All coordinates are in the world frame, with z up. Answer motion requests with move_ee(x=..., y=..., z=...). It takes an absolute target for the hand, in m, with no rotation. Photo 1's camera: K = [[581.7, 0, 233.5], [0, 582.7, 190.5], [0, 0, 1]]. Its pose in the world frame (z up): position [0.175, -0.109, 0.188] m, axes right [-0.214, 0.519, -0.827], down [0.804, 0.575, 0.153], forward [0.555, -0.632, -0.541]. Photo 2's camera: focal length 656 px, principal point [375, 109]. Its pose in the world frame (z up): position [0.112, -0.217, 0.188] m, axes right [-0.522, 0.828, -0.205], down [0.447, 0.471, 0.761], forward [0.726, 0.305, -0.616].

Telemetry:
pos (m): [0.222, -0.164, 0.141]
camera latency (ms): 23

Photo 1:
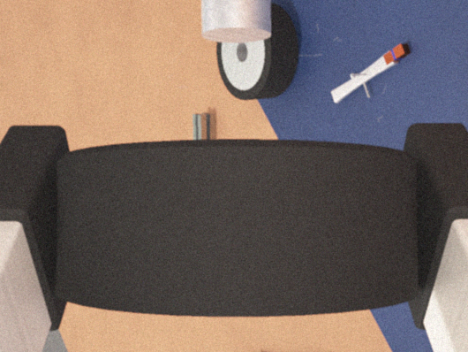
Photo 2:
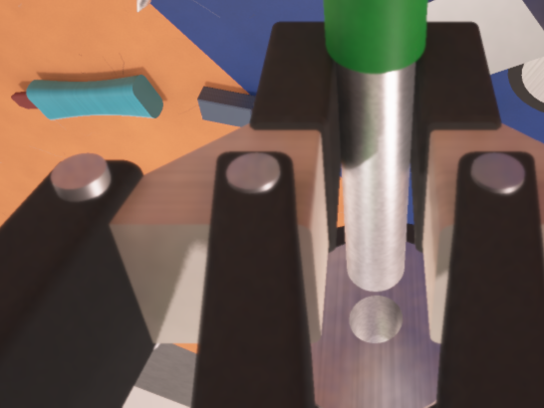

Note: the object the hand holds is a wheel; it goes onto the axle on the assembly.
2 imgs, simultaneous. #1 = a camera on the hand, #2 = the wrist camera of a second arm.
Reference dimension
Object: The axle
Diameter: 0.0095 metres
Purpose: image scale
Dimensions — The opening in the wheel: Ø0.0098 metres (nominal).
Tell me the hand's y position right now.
-0.164
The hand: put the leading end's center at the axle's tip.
move_ee(x=0.208, y=-0.173, z=0.139)
